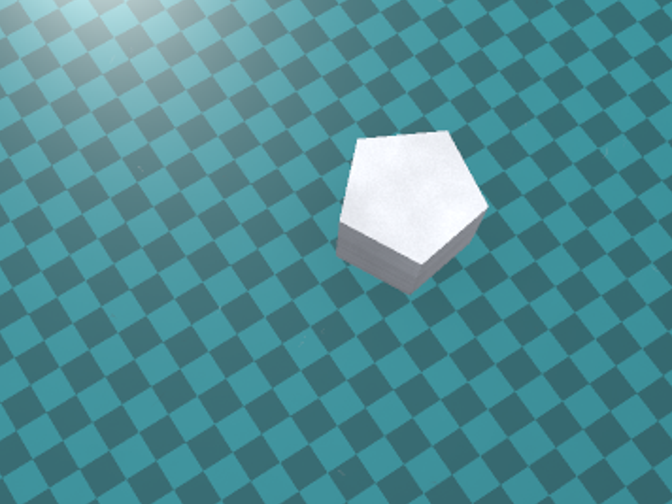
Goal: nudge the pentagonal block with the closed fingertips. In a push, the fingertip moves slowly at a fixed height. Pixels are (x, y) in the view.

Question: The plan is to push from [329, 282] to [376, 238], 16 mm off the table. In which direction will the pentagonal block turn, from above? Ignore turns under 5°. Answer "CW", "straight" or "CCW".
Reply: straight
